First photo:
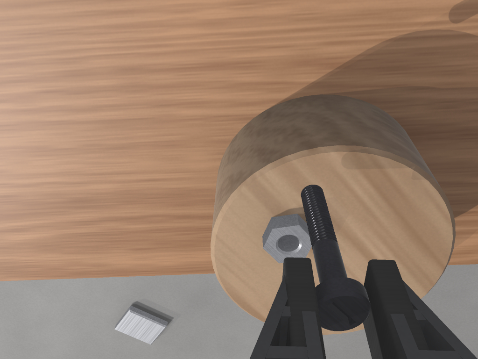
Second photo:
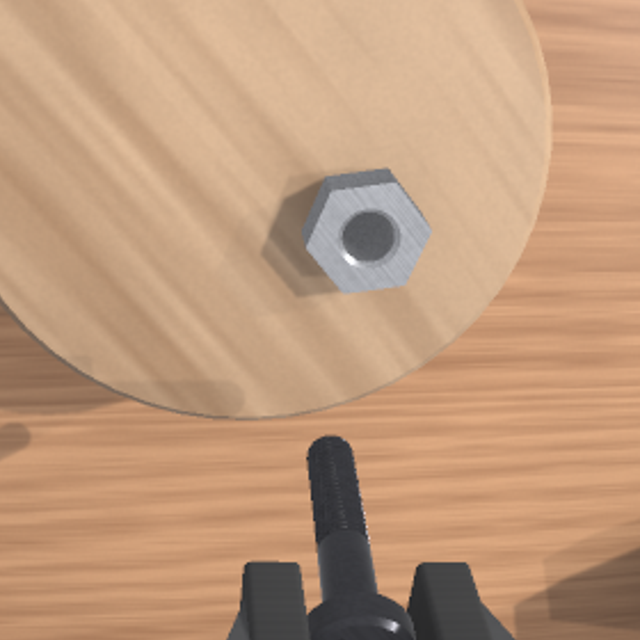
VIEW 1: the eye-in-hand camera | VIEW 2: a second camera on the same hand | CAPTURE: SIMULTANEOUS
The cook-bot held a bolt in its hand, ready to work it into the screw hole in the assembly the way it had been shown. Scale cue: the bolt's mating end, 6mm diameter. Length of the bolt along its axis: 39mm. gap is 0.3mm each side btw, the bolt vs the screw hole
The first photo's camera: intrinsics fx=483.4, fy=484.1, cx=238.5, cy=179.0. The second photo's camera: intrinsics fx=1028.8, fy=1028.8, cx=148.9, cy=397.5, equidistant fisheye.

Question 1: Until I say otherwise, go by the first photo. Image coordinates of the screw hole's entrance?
(288, 244)
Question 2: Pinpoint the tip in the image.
(311, 193)
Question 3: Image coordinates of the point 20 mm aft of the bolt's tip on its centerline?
(325, 246)
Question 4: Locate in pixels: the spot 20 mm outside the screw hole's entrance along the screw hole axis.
(294, 292)
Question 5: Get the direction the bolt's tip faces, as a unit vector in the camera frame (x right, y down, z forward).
[-0.02, -0.57, 0.82]
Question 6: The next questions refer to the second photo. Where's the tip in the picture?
(329, 454)
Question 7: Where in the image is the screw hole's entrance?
(369, 239)
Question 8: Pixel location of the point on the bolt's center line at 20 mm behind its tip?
(343, 548)
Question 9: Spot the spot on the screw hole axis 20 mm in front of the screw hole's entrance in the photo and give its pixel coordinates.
(398, 308)
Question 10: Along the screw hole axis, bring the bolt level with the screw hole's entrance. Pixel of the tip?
(321, 415)
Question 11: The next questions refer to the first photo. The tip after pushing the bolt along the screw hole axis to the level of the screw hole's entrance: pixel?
(307, 174)
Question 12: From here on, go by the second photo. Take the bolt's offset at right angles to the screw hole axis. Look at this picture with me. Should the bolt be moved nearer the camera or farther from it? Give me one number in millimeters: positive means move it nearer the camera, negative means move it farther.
+22.3 mm
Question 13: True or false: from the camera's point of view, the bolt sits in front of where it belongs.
False
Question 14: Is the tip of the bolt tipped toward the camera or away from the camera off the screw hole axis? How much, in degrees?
3° away
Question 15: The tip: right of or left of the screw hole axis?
left
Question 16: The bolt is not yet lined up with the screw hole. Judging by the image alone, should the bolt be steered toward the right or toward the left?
Toward the right
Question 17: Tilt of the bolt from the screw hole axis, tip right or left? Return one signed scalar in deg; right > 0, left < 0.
1
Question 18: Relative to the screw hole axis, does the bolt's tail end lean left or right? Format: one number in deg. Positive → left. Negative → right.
1
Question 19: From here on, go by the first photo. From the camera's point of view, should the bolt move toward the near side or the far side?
Toward the far side.
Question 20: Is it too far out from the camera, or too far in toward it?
Too far in toward the camera, 23.9 mm.
